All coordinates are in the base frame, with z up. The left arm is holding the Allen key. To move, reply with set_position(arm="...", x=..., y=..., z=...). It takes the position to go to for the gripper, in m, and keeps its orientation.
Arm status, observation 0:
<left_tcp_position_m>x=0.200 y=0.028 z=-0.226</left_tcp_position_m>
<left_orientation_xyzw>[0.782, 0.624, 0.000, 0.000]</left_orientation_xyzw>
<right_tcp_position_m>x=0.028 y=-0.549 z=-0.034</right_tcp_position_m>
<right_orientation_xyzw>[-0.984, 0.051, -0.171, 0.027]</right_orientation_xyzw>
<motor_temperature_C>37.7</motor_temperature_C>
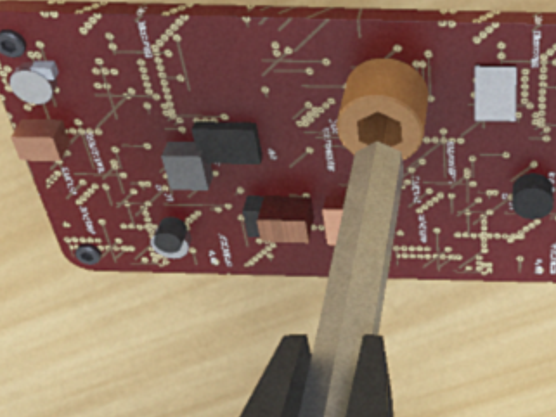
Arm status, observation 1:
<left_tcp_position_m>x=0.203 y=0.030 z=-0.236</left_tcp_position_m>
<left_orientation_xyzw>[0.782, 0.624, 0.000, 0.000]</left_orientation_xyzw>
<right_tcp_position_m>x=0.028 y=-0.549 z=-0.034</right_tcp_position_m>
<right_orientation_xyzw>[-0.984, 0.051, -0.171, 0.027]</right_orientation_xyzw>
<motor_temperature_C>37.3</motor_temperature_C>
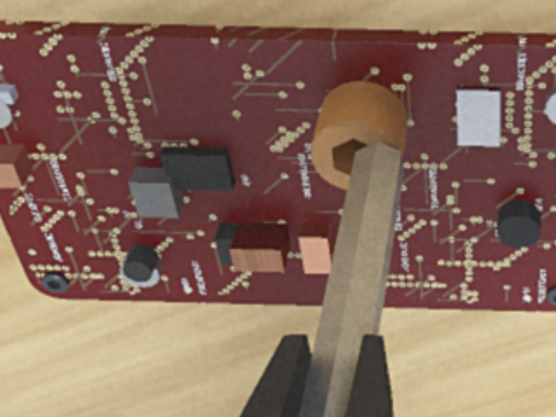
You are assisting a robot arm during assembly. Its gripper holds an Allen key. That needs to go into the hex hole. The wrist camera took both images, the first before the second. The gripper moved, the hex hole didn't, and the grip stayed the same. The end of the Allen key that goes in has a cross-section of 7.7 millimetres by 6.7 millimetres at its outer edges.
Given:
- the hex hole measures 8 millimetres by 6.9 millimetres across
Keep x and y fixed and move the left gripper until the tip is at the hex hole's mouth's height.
set_position(arm="left", x=0.203, y=0.030, z=-0.238)
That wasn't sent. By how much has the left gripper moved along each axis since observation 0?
x=0.003 y=0.002 z=-0.010
